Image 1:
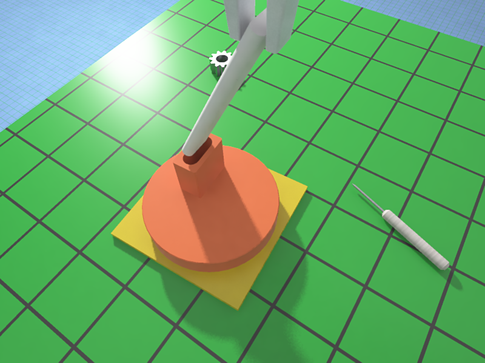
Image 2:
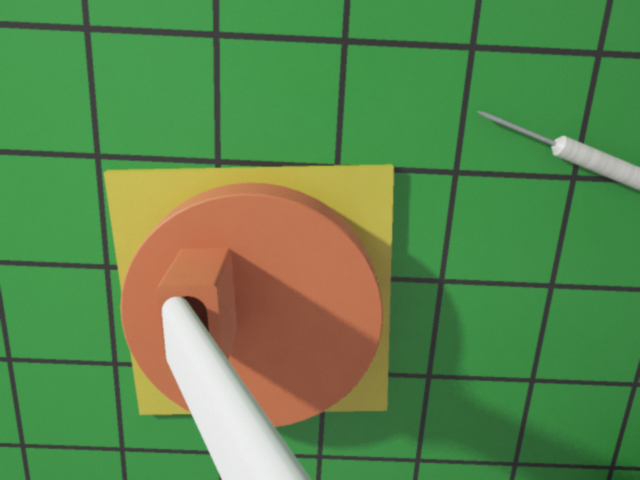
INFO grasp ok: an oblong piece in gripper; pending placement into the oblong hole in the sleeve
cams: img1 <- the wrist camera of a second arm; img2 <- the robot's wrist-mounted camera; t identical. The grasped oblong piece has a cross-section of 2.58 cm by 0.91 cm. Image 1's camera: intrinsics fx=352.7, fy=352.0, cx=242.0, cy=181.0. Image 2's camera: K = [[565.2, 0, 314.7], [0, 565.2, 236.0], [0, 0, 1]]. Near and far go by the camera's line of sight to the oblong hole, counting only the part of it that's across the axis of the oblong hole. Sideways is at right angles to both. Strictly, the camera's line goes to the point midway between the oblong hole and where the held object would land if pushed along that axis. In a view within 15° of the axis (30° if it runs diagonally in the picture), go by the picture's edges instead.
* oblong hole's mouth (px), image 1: (197, 150)
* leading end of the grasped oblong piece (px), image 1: (194, 143)
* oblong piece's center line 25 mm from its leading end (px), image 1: (205, 126)
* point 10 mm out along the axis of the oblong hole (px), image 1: (196, 141)
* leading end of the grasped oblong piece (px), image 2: (177, 332)
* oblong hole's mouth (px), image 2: (191, 334)
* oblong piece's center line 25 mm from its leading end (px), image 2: (194, 362)
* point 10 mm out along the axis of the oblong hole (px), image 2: (185, 349)
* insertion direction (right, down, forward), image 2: [0.00, -0.34, 0.94]
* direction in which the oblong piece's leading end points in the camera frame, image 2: [-0.42, -0.21, 0.88]
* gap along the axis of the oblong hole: 2.9 mm
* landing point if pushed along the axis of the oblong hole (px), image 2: (179, 328)
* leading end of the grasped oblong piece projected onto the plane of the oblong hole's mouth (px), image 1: (195, 145)
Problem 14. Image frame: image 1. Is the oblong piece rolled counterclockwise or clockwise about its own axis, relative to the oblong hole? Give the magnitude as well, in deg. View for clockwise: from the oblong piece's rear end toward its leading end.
1 degree clockwise
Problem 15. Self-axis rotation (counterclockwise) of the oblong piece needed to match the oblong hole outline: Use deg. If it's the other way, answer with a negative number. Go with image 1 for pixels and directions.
1
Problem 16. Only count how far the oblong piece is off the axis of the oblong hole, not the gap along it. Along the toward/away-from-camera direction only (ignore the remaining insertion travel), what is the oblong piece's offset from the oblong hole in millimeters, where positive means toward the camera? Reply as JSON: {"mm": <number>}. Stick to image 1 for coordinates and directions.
{"mm": -4.2}
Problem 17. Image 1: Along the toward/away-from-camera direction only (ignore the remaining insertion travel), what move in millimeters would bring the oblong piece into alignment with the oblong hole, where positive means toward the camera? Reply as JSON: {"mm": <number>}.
{"mm": 4.2}
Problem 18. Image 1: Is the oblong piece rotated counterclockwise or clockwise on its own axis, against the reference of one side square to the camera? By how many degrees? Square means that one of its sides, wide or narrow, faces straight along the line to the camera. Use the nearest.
10 degrees clockwise
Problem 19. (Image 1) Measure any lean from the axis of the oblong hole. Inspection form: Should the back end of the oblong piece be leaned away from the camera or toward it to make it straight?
The back end should be leaned 14° away from the camera.
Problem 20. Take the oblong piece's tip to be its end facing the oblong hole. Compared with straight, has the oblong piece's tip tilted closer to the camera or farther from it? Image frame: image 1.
Farther from the camera.
